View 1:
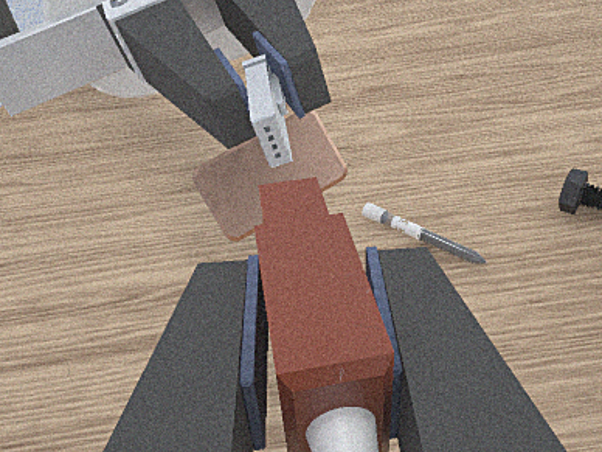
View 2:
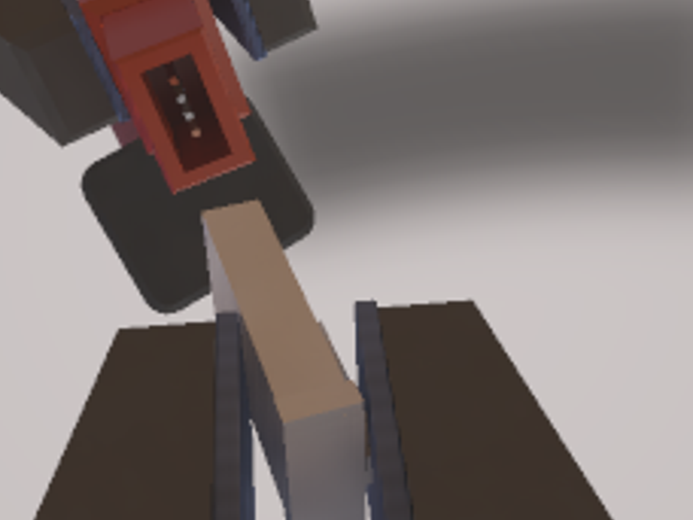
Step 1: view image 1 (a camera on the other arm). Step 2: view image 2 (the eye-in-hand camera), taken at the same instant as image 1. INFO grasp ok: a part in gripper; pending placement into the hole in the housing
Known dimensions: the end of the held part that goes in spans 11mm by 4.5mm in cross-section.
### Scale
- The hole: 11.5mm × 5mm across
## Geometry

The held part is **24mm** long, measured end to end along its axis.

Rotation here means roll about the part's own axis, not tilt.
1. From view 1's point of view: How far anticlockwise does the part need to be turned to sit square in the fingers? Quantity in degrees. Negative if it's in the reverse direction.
0
